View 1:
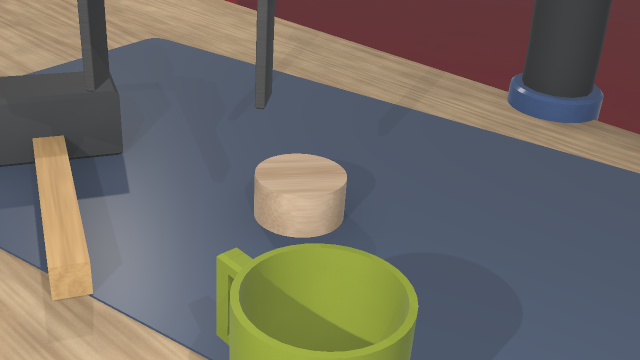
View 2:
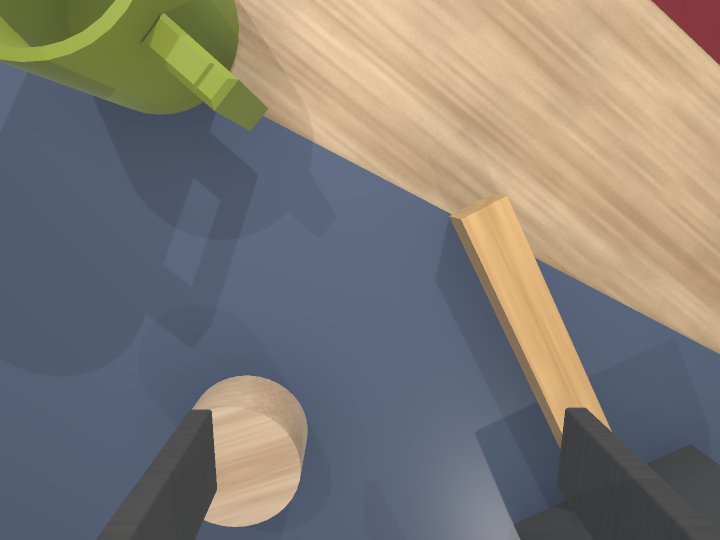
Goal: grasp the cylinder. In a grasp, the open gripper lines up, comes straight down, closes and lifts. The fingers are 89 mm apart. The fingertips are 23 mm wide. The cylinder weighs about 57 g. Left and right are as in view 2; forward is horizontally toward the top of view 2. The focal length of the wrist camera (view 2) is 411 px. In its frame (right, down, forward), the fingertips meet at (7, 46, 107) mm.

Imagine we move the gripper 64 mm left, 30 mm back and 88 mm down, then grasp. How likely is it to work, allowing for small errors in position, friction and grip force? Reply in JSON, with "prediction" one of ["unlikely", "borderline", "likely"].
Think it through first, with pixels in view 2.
Open fingertips: (145, 391) and (331, 391)
Their height above the table: 17 mm
Way in: clear.
The fingers overlap it by 14 mm from their tips.
They meet a corner or a slope.
That's too steep for friction to hold.
Answer: {"prediction": "unlikely"}
